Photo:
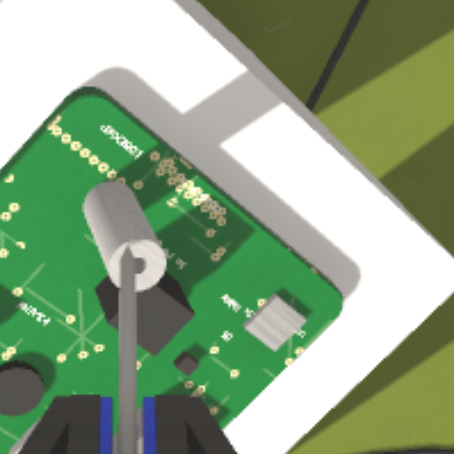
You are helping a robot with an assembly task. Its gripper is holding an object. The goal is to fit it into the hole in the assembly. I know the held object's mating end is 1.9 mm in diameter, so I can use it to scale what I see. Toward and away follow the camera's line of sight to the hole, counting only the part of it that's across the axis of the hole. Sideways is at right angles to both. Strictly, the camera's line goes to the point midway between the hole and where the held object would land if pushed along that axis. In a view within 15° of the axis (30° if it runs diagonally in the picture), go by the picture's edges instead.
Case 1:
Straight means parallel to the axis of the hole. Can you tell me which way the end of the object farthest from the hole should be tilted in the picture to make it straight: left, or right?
Right

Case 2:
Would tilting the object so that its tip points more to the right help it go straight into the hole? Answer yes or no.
no

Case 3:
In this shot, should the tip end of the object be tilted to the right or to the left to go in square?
It should be tilted to the left.

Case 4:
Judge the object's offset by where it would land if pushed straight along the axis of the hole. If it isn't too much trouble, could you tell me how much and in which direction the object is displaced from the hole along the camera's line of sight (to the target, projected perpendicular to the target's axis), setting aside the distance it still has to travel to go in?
3.0 mm toward the camera

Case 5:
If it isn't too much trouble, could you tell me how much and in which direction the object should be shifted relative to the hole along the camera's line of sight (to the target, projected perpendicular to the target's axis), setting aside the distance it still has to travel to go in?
3.0 mm away from the camera

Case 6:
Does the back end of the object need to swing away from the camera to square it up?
No

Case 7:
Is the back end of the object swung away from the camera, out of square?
Yes

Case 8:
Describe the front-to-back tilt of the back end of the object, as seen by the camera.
Leaning away from the camera
